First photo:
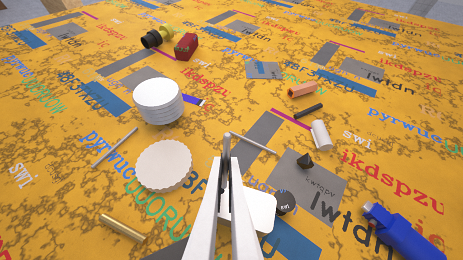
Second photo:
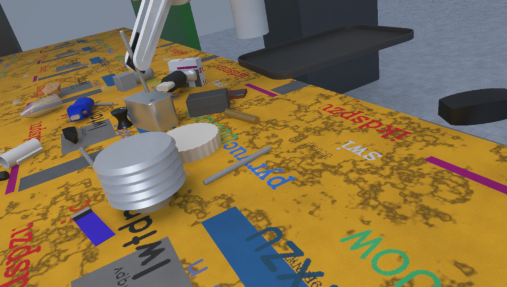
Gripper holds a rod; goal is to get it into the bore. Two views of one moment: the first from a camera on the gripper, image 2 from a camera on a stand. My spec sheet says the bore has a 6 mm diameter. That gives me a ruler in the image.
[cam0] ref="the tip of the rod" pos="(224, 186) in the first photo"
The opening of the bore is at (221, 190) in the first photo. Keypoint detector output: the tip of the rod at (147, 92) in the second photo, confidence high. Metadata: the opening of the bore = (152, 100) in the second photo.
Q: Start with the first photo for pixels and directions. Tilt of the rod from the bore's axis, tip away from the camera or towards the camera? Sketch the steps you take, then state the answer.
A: Tip at (224, 186)
50 mm back along its center line: (226, 151)
If it were straight, that would be at (224, 158)
The difference has a component of 7.1 px away from the camera
At about 1.43 px/mm, that's 7.1 / 1.43 = 5.0 mm
Its rear end leans asin(5.0 / 50) = 6° that way, so its tip points towards the camera
Answer: towards
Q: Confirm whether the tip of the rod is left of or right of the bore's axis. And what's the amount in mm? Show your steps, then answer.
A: Tip at (224, 186), bore at (221, 190)
Gap along the axis ≈ 8.9 mm
Pushed straight in, it lands at (224, 190)
Its miss has a component of 2.9 px right
Scale that way ≈ 1.14 px/mm
Offset = 2.9 / 1.14 = 2.5 mm
Answer: 2.5 mm right
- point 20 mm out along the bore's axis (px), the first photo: (221, 182)
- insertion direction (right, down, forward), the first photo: [-0.04, 0.60, 0.80]
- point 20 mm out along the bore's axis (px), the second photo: (146, 82)
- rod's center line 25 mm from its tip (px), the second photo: (138, 70)
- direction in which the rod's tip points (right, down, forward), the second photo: [0.24, 0.83, 0.51]
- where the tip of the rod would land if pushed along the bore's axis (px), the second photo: (150, 100)
